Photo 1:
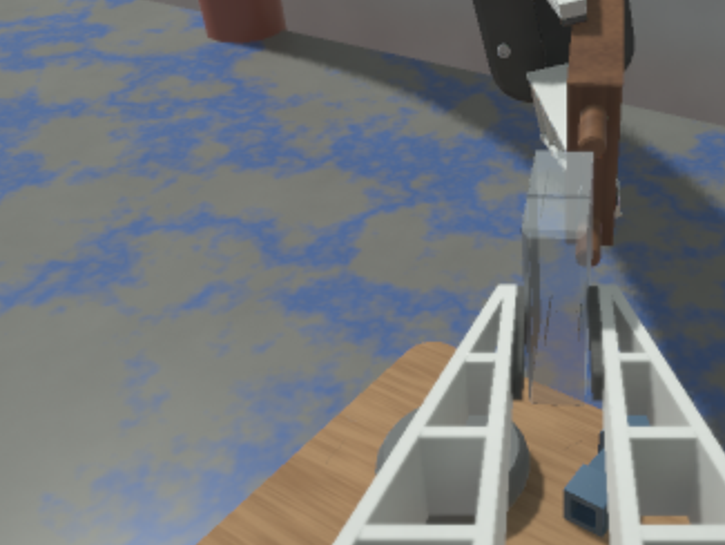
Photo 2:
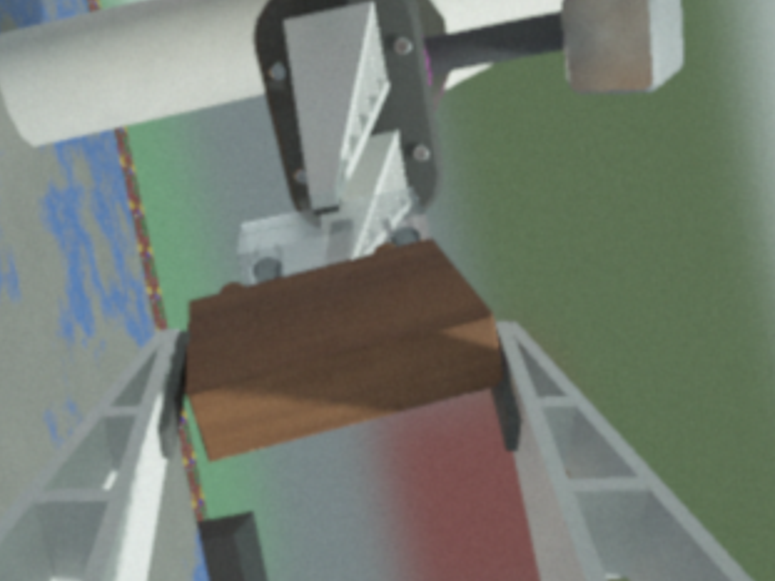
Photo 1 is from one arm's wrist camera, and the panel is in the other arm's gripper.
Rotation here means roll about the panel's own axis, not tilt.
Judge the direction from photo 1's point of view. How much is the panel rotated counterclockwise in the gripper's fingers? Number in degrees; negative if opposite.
-11
